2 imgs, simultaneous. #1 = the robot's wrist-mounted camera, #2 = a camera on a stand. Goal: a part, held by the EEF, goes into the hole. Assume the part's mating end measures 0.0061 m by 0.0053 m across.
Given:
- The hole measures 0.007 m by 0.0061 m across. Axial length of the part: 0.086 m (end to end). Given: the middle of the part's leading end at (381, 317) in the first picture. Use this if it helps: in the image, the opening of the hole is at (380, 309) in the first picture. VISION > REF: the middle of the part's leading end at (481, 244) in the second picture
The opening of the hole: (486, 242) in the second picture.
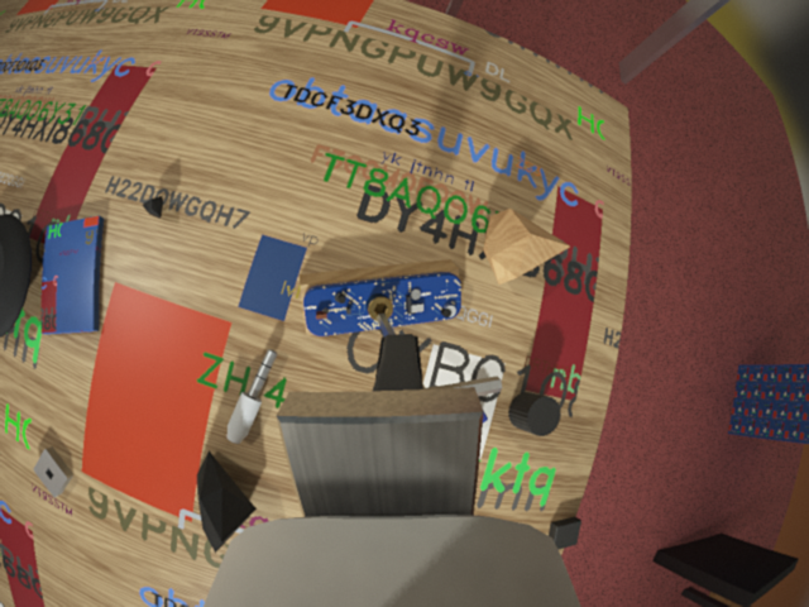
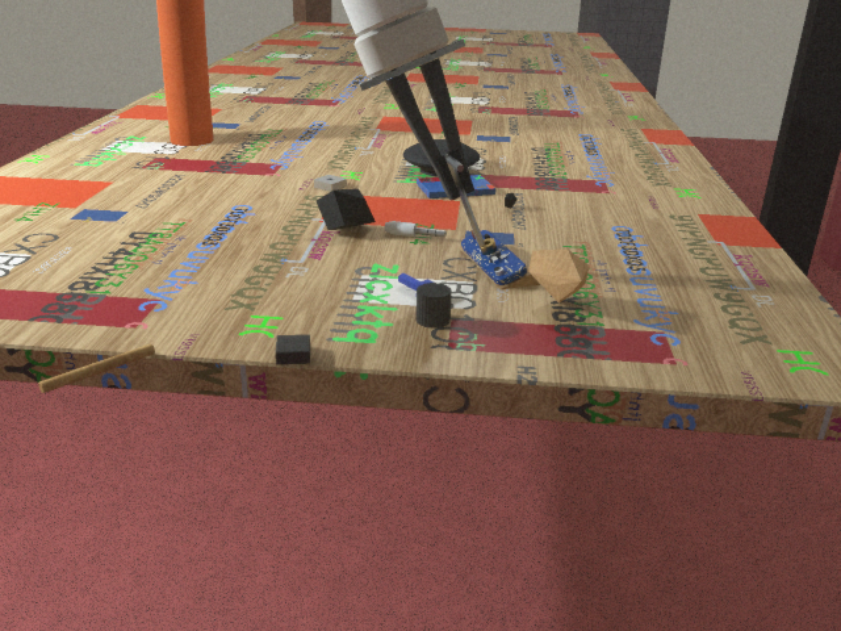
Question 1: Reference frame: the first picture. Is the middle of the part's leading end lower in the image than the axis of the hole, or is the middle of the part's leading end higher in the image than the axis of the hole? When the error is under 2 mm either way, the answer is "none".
Lower
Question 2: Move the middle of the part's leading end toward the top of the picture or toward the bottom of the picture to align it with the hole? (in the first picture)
Up
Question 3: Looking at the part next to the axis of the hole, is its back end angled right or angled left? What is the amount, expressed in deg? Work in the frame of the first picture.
2° left
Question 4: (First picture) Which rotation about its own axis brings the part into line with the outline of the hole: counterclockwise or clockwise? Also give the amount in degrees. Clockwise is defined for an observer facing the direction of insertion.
Unclear from this view: probably between 13° clockwise and 16° counterclockwise. I'd look again from closer, or from another side.
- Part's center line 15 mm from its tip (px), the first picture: (386, 327)
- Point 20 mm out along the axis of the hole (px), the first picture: (388, 320)
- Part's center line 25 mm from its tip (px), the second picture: (472, 220)
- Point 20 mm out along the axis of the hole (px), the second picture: (479, 223)
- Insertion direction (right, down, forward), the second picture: [0.33, 0.79, 0.52]
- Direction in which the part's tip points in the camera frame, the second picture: [0.36, 0.79, 0.50]
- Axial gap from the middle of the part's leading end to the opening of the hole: 0.0002 m
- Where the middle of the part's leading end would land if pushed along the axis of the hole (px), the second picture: (481, 245)
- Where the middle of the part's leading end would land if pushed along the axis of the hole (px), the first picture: (381, 317)
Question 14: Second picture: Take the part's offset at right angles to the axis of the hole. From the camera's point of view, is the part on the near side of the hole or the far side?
The near side.
